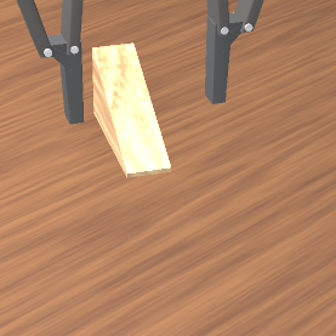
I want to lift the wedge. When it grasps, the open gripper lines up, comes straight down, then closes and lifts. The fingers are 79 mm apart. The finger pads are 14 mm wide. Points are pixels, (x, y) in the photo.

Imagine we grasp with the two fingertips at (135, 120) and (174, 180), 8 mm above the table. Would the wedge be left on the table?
Yes.
